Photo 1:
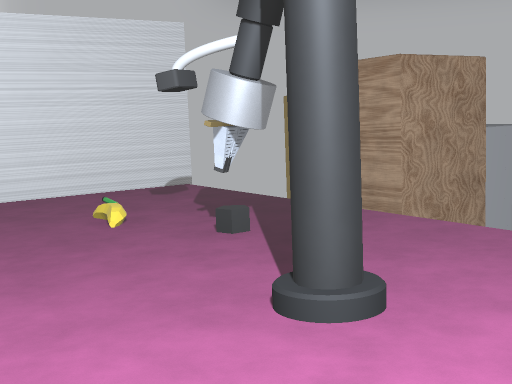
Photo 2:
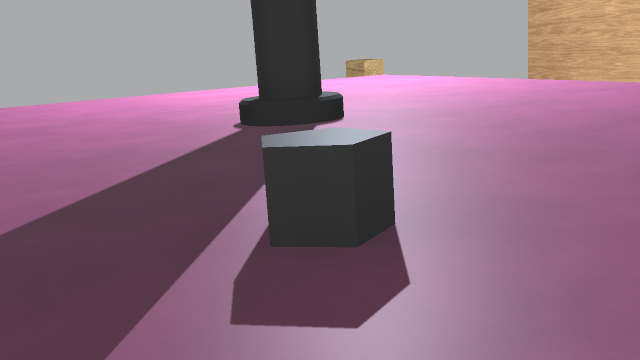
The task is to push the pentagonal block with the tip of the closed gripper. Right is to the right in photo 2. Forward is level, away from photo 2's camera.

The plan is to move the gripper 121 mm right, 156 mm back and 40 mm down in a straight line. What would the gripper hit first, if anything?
Nothing
